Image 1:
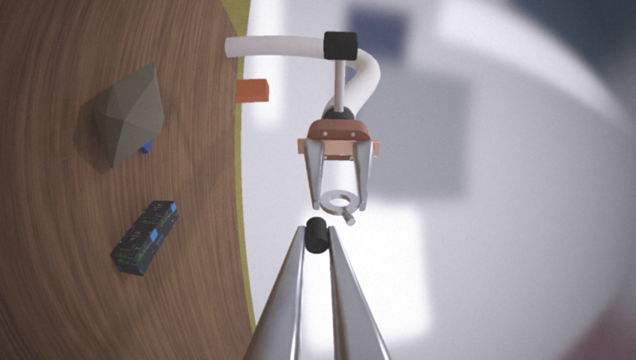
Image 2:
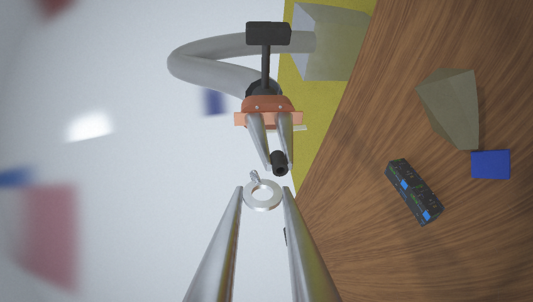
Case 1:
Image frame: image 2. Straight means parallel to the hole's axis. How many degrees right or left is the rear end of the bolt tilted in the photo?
13° right.
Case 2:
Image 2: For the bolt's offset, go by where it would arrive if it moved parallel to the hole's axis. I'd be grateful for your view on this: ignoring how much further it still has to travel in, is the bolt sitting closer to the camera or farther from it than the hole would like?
closer
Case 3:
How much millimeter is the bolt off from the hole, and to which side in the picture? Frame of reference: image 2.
26.7 mm to the left
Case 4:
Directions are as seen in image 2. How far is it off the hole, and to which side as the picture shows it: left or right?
26.7 mm to the left
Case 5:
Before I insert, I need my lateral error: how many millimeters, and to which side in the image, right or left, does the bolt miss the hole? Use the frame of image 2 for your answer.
26.7 mm, left
